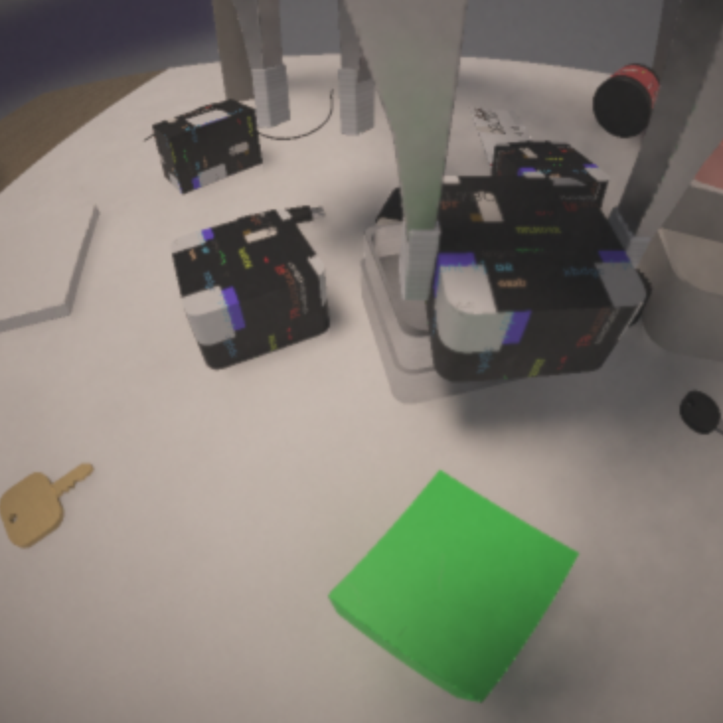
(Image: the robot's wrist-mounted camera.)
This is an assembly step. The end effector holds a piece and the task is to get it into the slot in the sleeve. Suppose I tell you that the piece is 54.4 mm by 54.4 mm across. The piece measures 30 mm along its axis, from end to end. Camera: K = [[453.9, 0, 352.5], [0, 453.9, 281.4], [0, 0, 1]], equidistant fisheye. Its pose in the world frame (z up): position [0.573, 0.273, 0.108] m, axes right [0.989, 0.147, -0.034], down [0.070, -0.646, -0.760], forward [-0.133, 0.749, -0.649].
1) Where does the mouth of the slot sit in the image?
(463, 262)
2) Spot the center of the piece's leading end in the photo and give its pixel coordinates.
(509, 304)
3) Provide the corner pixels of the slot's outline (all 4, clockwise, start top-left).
(366, 229), (499, 212), (570, 303), (408, 334)
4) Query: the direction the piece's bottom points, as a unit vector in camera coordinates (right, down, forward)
[0.04, 0.68, 0.73]
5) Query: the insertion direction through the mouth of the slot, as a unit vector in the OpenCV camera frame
[0.03, 0.76, 0.65]
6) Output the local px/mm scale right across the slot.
2.7
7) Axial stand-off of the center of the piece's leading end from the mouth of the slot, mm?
4.8 mm
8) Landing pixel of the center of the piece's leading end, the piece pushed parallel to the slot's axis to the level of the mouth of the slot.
(506, 315)
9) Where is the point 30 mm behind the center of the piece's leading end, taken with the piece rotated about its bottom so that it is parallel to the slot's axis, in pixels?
(528, 225)
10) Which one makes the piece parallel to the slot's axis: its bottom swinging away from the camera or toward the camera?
Toward
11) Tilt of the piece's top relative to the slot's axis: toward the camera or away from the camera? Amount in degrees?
Toward, 7 degrees
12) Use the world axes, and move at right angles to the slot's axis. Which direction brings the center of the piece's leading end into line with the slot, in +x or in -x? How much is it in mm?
-x, 13.5 mm
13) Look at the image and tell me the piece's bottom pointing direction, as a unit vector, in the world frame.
[-0.01, 0.12, -0.99]
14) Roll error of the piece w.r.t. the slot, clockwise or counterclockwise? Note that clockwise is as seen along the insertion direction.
Clockwise
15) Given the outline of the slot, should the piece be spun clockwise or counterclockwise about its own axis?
Counterclockwise
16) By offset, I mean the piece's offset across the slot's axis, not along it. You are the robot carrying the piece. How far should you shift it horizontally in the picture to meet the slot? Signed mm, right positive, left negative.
-18.5 mm
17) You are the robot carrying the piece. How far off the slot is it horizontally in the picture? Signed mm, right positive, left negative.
+18.5 mm
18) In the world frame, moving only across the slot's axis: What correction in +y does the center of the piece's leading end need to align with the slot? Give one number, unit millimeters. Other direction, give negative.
26.1
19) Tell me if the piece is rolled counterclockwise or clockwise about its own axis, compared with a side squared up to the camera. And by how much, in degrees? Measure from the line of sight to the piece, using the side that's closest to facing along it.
Counterclockwise, 27 degrees
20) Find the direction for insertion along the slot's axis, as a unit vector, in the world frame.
[0.00, 0.00, -1.00]
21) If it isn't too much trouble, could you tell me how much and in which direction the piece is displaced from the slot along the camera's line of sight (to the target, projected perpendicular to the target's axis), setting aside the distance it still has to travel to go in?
22.8 mm toward the camera
